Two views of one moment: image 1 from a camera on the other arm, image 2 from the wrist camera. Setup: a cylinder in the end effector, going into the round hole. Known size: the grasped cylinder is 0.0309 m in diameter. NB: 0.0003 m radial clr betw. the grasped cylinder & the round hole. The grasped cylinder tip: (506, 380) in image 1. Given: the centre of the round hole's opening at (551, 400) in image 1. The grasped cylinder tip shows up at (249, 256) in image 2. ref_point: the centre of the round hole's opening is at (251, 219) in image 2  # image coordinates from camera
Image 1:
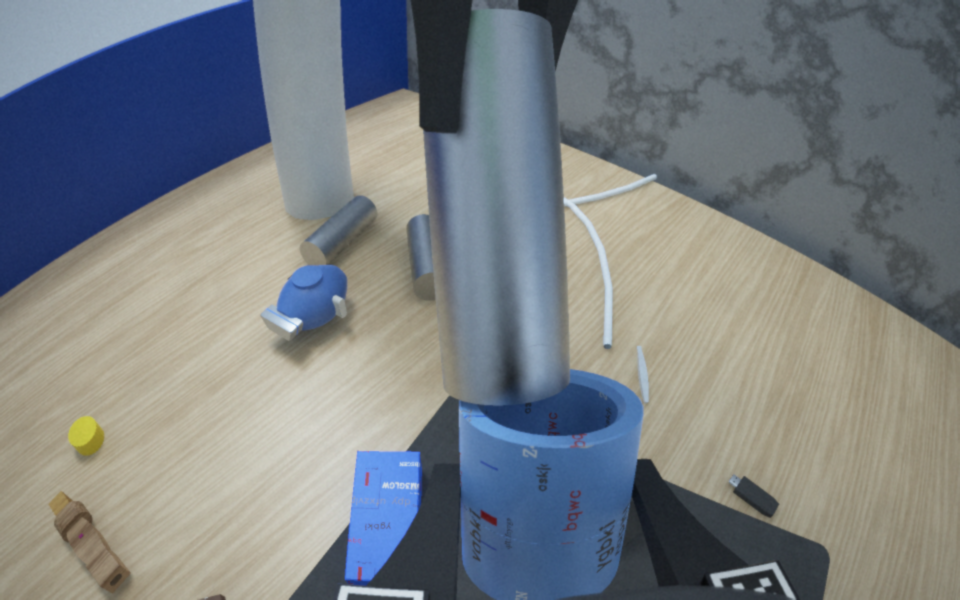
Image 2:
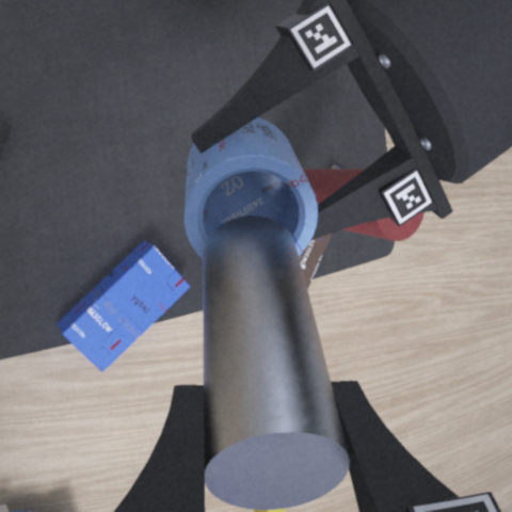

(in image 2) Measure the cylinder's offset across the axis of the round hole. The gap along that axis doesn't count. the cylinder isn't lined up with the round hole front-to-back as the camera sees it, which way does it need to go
forward, toward the camera

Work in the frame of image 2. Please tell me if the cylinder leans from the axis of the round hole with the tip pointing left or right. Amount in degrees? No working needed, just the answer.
Right, 1.0°

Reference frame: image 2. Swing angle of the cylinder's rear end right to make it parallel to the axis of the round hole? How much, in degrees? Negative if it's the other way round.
+1.0

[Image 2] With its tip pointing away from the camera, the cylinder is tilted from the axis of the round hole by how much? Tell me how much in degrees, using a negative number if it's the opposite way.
-4.5

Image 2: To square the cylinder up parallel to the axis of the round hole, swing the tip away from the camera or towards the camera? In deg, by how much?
Away, 4.5°

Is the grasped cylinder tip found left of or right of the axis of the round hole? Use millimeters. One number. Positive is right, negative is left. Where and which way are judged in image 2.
-2.7
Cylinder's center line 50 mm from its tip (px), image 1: (494, 170)
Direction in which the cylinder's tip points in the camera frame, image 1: [0.07, 0.98, 0.21]
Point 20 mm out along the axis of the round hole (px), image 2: (257, 249)
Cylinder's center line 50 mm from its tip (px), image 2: (264, 366)
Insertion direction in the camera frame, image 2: [-0.01, -0.40, 0.92]
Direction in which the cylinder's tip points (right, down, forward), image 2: [-0.01, -0.47, 0.88]
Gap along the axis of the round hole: 2.1 mm
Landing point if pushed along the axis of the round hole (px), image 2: (249, 253)
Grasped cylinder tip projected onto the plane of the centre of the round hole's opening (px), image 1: (506, 388)
